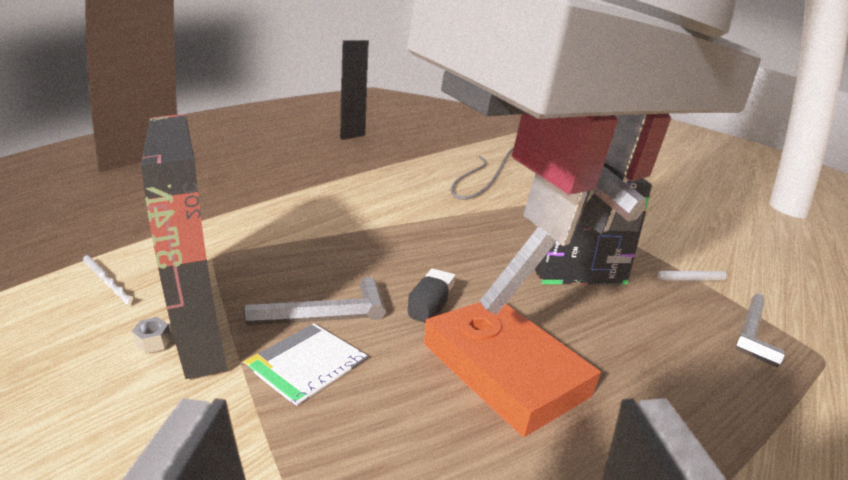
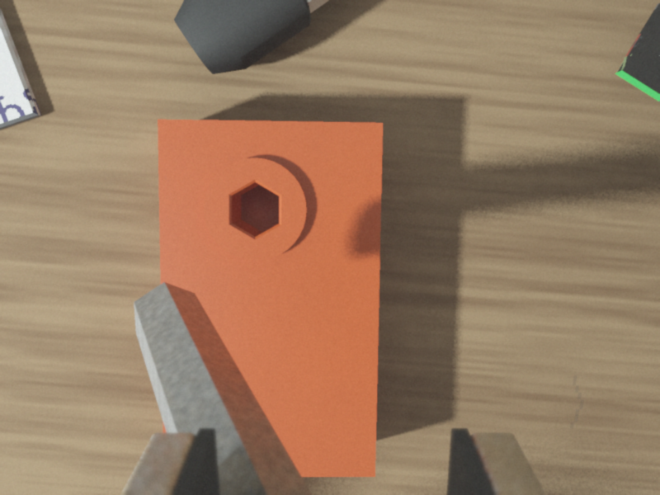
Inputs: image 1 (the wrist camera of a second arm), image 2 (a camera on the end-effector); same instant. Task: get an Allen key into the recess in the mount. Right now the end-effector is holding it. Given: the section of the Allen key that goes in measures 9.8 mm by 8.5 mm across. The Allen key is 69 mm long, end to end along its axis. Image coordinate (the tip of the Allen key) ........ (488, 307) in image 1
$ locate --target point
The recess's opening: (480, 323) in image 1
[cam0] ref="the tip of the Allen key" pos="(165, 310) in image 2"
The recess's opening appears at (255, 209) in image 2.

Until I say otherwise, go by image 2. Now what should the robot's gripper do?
Swing the Allen key's rear end 26 deg left and 14 deg up in the image, pivoting on its tip. Move the Allen key 11 mm right and 14 mm up in the image. Then push it straight in.
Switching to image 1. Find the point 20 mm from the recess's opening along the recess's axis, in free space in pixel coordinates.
(485, 285)
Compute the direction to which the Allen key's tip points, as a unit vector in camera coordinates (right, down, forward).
[-0.56, 0.77, 0.31]
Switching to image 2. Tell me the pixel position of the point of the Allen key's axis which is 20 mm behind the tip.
(198, 386)
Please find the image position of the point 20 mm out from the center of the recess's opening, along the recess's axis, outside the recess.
(236, 214)
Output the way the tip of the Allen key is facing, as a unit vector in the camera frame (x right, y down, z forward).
[-0.46, -0.32, 0.83]
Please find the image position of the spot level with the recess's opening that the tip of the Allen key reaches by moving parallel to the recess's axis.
(198, 285)
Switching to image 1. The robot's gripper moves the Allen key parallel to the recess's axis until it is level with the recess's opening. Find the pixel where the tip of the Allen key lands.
(482, 348)
